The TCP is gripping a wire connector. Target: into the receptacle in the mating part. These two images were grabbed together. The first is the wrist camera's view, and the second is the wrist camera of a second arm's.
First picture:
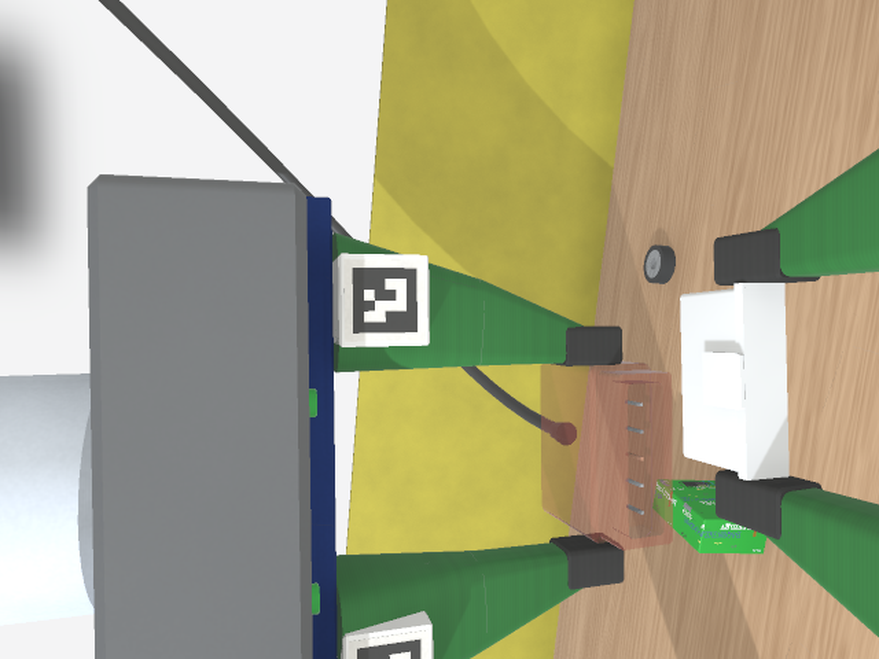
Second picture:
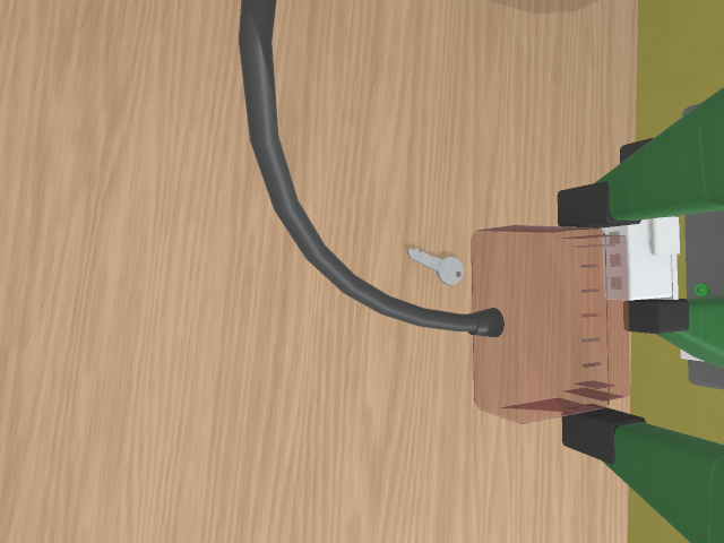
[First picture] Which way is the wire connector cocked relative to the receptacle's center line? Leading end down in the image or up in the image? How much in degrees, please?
Down, 1°
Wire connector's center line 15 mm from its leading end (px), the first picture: (754, 379)
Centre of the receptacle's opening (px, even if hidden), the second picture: (603, 314)
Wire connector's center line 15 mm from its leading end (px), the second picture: (653, 237)
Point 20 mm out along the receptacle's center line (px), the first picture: (713, 482)
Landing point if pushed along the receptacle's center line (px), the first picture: (663, 371)
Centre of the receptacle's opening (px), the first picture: (646, 460)
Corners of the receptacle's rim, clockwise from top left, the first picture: (627, 384), (663, 382), (664, 534), (628, 539)
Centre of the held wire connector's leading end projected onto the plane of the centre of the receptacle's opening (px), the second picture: (585, 237)
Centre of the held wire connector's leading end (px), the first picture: (698, 374)
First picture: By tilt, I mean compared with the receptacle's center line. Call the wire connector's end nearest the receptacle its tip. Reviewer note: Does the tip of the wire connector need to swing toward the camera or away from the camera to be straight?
The tip needs to swing 3° toward the camera.
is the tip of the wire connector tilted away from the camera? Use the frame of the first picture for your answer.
yes
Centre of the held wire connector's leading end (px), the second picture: (614, 237)
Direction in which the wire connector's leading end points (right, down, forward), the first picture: [-0.26, 0.02, 0.97]
